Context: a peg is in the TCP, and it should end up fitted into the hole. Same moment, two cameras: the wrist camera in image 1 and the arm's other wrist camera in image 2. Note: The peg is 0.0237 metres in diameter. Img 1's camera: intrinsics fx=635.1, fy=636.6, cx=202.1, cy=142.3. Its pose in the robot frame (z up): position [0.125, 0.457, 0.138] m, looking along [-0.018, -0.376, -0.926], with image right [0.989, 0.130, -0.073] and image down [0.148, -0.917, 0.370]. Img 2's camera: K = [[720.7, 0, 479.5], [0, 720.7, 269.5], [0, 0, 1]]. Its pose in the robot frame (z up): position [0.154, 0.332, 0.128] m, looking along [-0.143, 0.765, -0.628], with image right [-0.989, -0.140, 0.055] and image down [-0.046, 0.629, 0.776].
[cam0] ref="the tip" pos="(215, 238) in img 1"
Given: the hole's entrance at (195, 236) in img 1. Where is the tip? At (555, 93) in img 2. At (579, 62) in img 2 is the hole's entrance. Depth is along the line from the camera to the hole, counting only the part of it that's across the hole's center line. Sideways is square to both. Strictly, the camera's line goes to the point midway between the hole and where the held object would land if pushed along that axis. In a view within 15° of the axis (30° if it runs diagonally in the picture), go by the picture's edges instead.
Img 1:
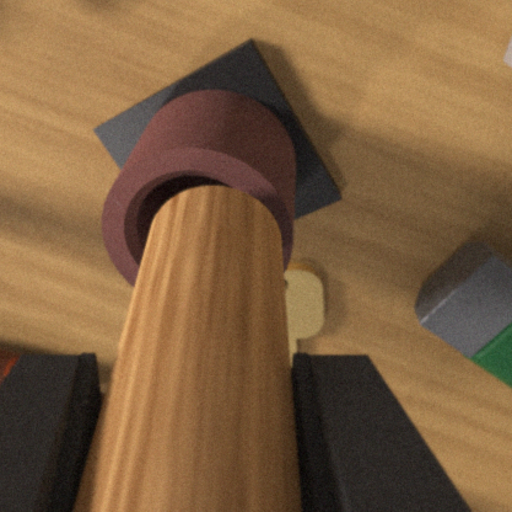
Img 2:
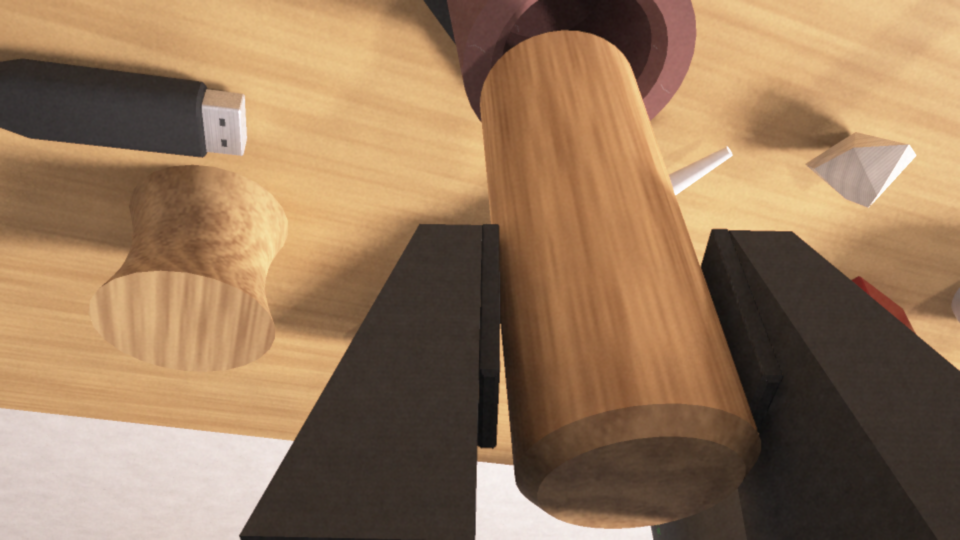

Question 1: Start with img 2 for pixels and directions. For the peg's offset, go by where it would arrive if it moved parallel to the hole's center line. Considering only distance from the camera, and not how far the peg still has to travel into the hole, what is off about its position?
It is too far from the camera
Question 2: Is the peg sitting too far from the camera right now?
Yes
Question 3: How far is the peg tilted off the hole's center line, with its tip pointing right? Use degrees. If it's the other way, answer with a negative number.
4
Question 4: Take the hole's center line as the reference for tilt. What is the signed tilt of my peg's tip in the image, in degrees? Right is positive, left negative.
4°
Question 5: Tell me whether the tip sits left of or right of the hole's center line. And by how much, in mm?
Left, 5.0 mm
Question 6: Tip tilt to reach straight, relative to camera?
2° toward the camera.
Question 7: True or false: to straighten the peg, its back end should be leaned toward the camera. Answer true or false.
false
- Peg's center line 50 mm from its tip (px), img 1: (191, 489)
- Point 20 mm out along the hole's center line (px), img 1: (176, 303)
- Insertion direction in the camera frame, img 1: [0.15, -0.41, 0.90]
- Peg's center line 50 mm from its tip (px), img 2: (613, 363)
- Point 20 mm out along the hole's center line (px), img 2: (611, 143)
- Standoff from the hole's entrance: 4.0 mm
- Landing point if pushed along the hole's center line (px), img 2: (550, 78)
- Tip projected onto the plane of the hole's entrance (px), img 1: (218, 226)
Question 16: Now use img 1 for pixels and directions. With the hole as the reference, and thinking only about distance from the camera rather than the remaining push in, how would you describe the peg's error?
Closer to the camera than the target
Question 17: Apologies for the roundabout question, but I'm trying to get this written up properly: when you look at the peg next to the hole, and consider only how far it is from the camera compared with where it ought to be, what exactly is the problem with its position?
It's too close to the camera
